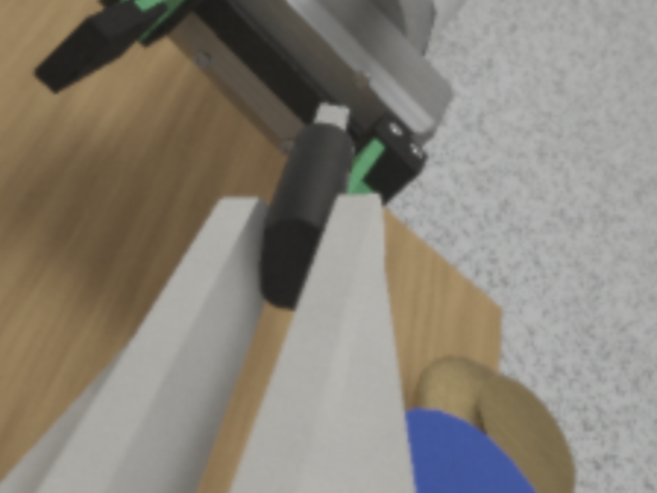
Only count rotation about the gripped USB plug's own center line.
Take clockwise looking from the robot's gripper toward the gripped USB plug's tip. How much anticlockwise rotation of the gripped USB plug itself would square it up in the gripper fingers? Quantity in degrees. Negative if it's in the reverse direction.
12

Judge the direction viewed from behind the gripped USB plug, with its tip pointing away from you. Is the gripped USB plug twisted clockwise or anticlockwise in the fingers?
Clockwise

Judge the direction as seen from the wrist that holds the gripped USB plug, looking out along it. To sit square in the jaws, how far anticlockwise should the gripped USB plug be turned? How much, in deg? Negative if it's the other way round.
12

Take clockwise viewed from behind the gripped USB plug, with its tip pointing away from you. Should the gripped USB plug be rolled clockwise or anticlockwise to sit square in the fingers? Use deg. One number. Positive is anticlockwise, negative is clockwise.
12
